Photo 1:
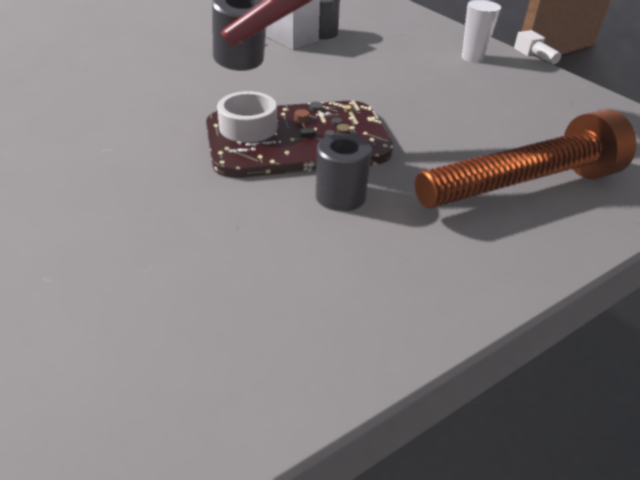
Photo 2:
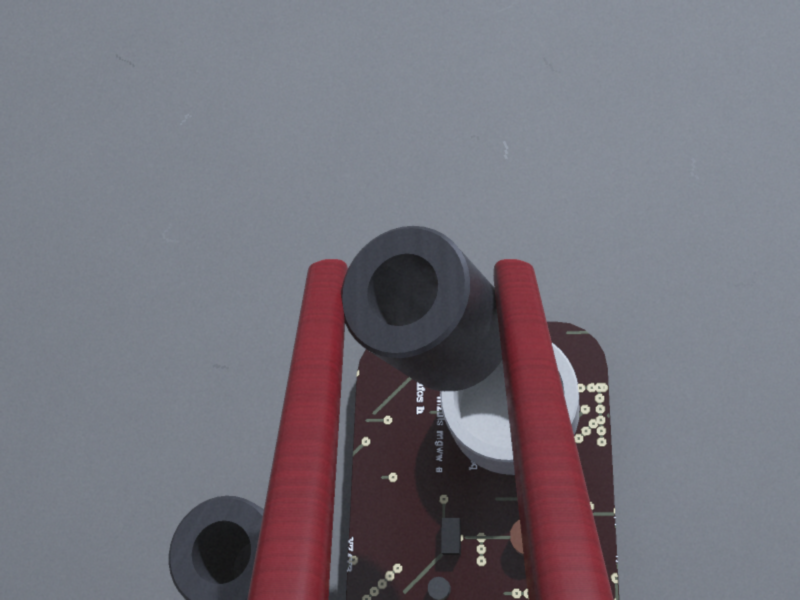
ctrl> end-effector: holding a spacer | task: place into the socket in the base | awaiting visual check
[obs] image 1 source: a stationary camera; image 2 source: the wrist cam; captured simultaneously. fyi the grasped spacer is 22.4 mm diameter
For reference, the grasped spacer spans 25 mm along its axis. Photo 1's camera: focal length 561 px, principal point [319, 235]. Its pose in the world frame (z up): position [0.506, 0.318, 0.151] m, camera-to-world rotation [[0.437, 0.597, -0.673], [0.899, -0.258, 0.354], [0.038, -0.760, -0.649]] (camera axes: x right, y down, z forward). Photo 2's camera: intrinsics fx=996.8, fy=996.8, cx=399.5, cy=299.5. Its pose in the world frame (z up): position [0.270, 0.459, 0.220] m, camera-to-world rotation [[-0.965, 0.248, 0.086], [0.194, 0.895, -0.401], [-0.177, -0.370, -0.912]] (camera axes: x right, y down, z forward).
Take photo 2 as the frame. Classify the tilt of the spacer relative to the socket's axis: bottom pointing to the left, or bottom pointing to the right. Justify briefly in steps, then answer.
Bottom at [451, 331]
20 mm back along its center line: [413, 299]
If it were straight, that would be at [436, 290]
The difference has a component of 24.3 px to the left
At about 6.06 px/mm, that's 24.3 / 6.06 = 4.0 mm
Its rear end leans asin(4.0 / 20) = 12° that way, so its bottom points to the right
=> Right

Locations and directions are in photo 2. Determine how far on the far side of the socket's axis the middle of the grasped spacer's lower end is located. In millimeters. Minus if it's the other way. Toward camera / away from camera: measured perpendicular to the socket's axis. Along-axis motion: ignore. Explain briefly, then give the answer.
Photo 2: bottom at [451, 331], socket at [508, 393]
Photo 1: bottom at [238, 55], socket at [247, 104]
Let g be the gap along the axis, d the offset away from photo 2's camera, and s the offset to the right in photo 2
s ≈ -6.7 mm
In photo 2 it looks 13.4 mm out along the axis: 0.29 g + 0.95 d + 0.05 s = 13.4
In photo 1 it looks 20.8 mm out along the axis: 0.89 g - 0.18 d + 0.42 s = 20.8
Solving: g = 27.7 mm, d = 6.0 mm
=> 6.0
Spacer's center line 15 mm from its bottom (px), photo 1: [239, 24]
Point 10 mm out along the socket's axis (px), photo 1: [246, 85]
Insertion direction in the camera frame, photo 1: [-0.04, 0.76, 0.65]
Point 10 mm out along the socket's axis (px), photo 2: [504, 378]
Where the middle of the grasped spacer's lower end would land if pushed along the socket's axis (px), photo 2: [469, 377]
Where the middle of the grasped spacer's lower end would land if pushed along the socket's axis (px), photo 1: [241, 113]
